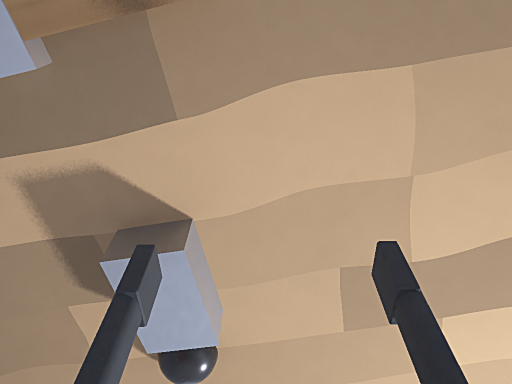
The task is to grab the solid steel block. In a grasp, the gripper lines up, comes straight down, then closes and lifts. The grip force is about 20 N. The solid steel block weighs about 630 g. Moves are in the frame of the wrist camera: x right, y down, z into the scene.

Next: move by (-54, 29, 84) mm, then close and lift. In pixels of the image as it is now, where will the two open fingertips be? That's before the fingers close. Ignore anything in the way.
(104, 284) and (232, 282)

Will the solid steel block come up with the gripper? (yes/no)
yes
